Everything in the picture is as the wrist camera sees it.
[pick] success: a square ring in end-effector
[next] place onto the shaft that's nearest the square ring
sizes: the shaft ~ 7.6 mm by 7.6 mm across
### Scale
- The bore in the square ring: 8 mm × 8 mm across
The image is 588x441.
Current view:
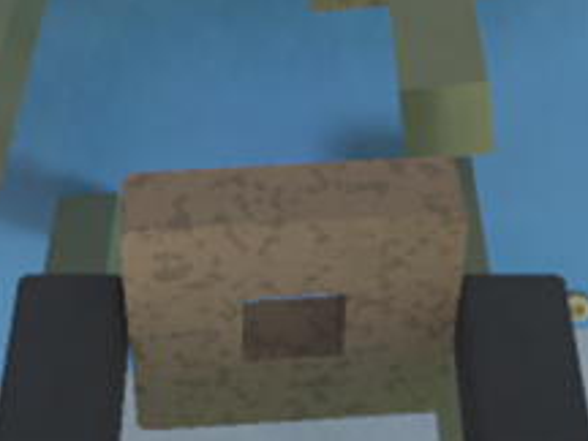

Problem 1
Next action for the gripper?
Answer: Tilt the square ring's rear end 4° left and 10° closer to the camera, pivoting on its leading end. Roll it 7° counterclockwise, as seen from its rear end. Shift the square ring 13.9 mm right and 5.8 mm closer to the camera. Then push it straight on.
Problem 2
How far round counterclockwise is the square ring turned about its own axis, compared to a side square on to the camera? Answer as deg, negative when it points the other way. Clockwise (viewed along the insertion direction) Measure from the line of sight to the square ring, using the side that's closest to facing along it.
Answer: -4
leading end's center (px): (288, 267)
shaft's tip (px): (446, 122)
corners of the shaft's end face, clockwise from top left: (397, 90), (488, 81), (494, 153), (406, 162)
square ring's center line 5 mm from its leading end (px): (293, 320)
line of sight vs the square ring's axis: 53°
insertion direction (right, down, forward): [0.00, -0.47, 0.88]
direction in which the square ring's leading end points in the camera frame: [-0.08, -0.60, 0.79]
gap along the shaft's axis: 9.9 mm
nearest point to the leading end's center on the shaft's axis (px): (458, 201)
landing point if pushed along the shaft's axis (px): (288, 186)
